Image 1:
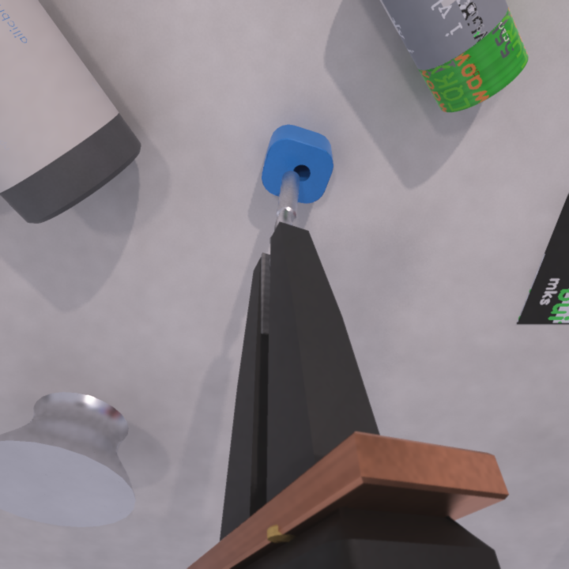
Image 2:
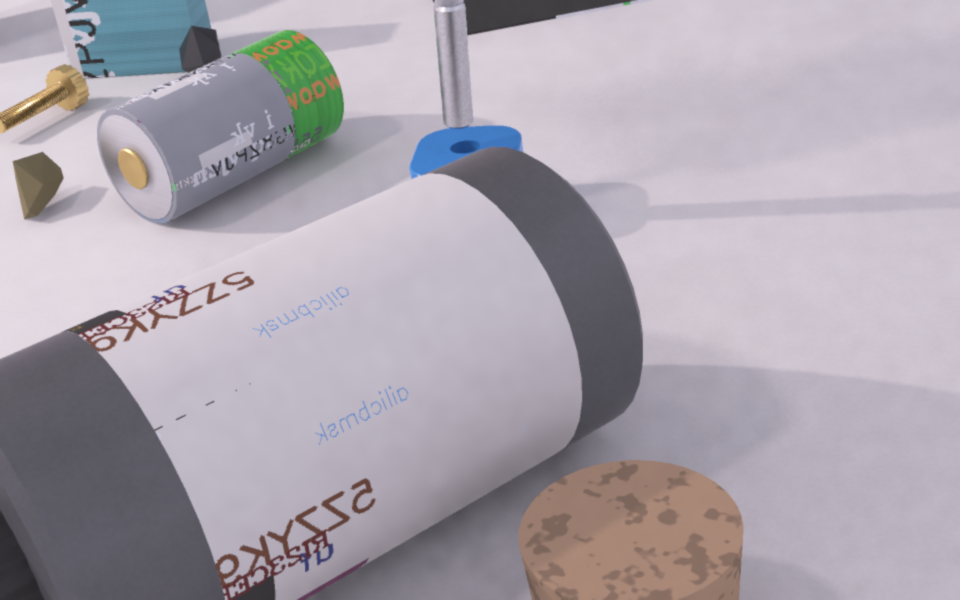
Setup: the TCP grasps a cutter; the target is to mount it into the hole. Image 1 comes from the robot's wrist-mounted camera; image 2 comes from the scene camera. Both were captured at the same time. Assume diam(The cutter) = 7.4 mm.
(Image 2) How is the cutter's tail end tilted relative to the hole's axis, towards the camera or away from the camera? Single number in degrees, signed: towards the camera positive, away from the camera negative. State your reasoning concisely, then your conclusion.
If it were straight, the cutter would be seen about 67° from end-on
It's seen about 65° from end-on
Its tail end leans 67 - 65 = 2° towards the camera, so its leading end points away from the camera
=> +2
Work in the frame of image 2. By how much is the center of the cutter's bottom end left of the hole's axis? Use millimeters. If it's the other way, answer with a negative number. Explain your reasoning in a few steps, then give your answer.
Leading end at (458,123), hole at (465,146)
Gap along the axis ≈ 8.3 mm
Pushed straight in, it lands at (462,154)
Its miss has a component of 3.4 px left
Scale that way ≈ 4.03 px/mm
Offset = 3.4 / 4.03 = 0.8 mm
=> +0.8
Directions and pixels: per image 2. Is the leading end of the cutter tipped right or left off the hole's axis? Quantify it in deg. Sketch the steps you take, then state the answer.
Leading end at (458,123)
30 mm back along its center line: (449,5)
If it were straight, that would be at (442,5)
The difference has a component of 7.1 px right
At about 4.3 px/mm, that's 7.1 / 4.3 = 1.7 mm
Its tail end leans asin(1.7 / 30) = 3° that way, so its leading end points left
=> 3° left
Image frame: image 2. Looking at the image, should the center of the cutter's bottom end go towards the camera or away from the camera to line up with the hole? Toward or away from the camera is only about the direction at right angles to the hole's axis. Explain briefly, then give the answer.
Image 2: leading end at (458,123), hole at (465,146)
Image 1: leading end at (291,178), hole at (301,173)
Let g be the gap along the axis, d the offset away from image 2's camera, and s the offset to the right in image 2
s ≈ -0.8 mm
In image 2 it looks 5.8 mm out along the axis: 0.91 g + 0.41 d = 5.8
In image 1 it looks -4.3 mm across the axis (right is positive): 0.99 d - 0.11 s = -4.3
Solving: g = 8.4 mm, d = -4.4 mm
=> away
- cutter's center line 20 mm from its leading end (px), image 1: (288,202)
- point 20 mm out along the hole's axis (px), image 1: (301,193)
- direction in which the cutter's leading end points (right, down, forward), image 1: [0.07, -0.65, 0.76]
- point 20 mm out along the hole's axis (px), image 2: (454,71)
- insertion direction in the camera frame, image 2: [0.12, 0.85, 0.51]
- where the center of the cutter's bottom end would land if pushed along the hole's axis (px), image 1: (291,170)
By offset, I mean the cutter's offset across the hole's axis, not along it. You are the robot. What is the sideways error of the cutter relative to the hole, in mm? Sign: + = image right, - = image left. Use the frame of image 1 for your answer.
-4.4 mm
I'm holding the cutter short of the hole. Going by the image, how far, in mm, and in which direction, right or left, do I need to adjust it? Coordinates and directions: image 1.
4.4 mm, right
